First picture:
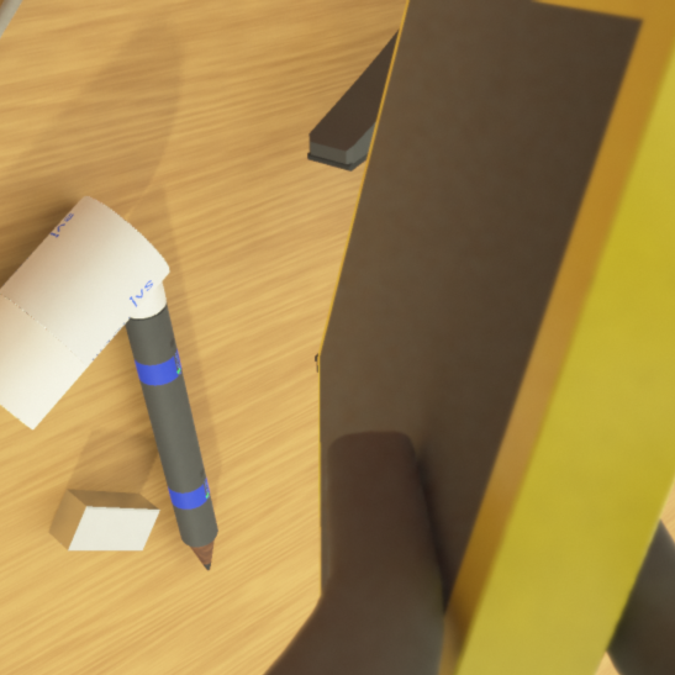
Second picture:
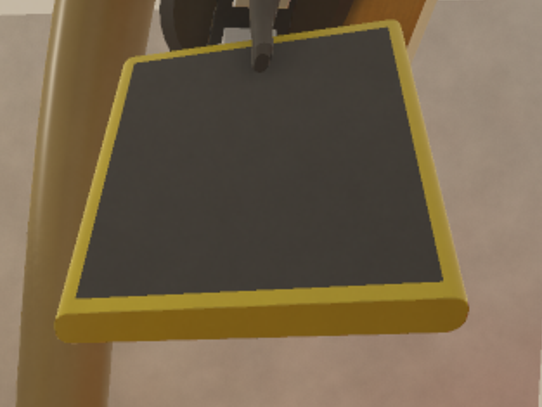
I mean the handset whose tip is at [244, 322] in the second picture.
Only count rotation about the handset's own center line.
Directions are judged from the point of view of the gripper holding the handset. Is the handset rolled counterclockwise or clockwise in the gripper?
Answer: Clockwise
